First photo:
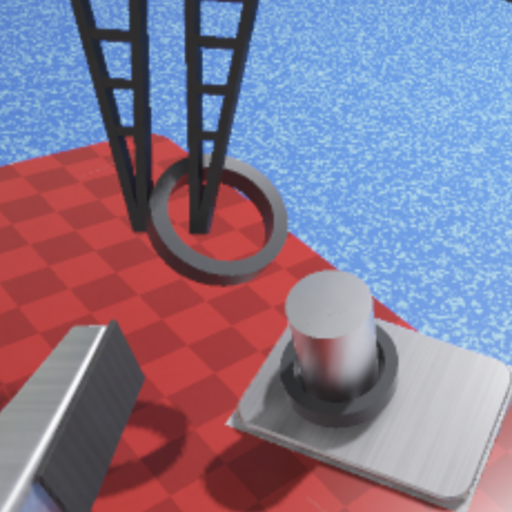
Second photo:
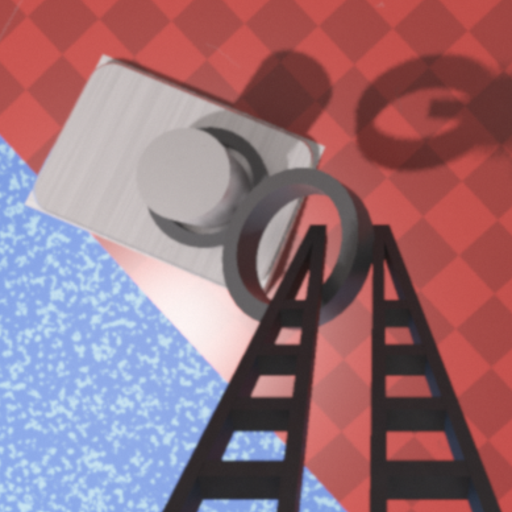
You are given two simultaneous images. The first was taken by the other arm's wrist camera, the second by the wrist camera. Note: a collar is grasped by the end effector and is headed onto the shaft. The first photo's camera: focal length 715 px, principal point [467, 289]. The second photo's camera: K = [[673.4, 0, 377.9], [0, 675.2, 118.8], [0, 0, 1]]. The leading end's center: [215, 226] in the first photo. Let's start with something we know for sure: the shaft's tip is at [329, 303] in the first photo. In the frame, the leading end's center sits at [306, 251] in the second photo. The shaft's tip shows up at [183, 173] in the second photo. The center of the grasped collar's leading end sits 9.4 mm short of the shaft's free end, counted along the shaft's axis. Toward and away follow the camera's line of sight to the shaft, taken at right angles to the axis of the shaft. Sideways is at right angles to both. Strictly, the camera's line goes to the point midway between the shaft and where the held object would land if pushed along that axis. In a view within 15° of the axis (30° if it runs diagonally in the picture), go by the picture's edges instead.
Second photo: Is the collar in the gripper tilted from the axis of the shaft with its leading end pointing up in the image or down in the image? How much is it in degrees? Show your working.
Leading end at [306, 251]
10 mm back along its center line: [283, 241]
If it were straight, that would be at [304, 250]
The difference has a component of 9.8 px up in the image
At about 4.55 px/mm, that's 9.8 / 4.55 = 2.2 mm
Its tail end leans asin(2.2 / 10) = 13° that way, so its leading end points down in the image
Answer: down, 13°

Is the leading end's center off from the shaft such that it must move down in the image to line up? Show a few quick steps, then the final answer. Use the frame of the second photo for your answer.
Leading end at [306, 251], shaft at [183, 173]
Gap along the axis ≈ 9.4 mm
Pushed straight on, it lands at [308, 252]
Its miss has a component of 78.2 px down in the image
Scale that way ≈ 4.0 px/mm
Offset = 78.2 / 4.0 = 19.6 mm
Answer: no

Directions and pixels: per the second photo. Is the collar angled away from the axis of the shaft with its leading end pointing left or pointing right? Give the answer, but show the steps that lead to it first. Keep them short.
Leading end at [306, 251]
10 mm back along its center line: [283, 241]
If it were straight, that would be at [304, 250]
The difference has a component of 21.3 px left
At about 4.49 px/mm, that's 21.3 / 4.49 = 4.7 mm
Its tail end leans asin(4.7 / 10) = 28° that way, so its leading end points right
Answer: right
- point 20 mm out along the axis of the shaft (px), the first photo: [320, 255]
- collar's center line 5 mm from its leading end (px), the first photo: [219, 218]
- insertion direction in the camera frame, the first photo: [-0.05, 0.62, 0.79]
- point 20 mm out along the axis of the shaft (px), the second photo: [163, 162]
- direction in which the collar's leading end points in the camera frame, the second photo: [0.43, 0.39, 0.82]
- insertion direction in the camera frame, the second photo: [-0.06, 0.21, 0.98]
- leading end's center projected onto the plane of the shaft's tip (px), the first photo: [222, 248]
